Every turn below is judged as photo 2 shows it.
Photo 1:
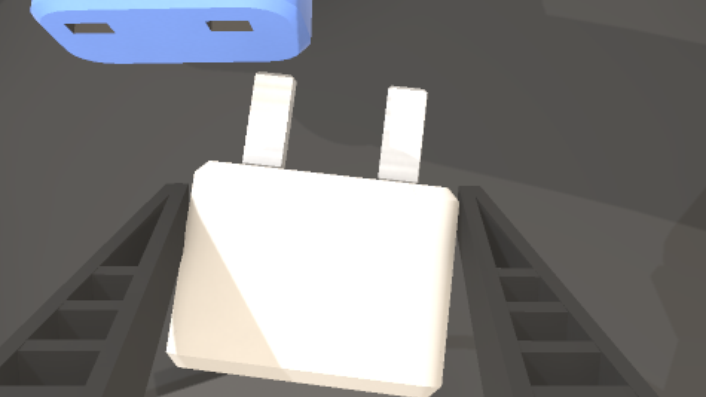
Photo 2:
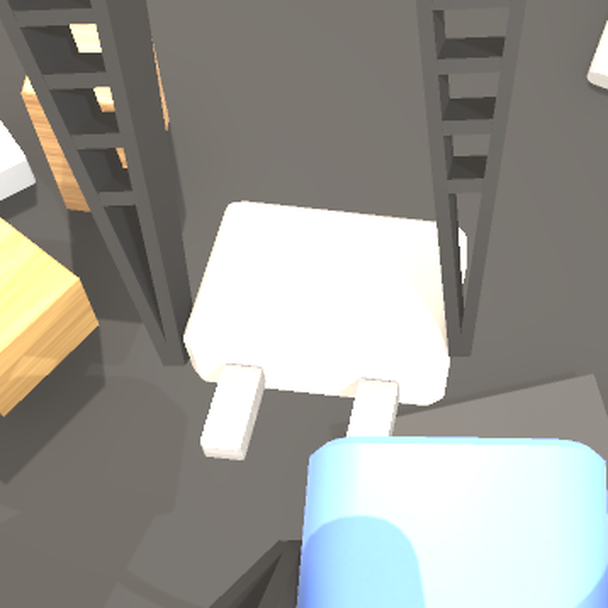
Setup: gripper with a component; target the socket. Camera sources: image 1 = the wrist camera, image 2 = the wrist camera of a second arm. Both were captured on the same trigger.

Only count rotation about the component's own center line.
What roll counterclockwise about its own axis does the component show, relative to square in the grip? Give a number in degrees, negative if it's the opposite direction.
-5
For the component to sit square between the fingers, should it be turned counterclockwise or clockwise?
counterclockwise
